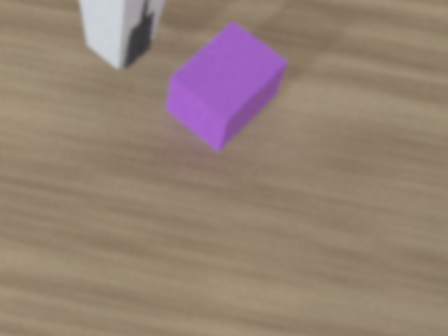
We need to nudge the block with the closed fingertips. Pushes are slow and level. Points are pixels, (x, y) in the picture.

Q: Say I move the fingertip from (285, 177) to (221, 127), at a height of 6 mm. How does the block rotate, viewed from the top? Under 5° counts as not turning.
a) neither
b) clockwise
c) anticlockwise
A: b
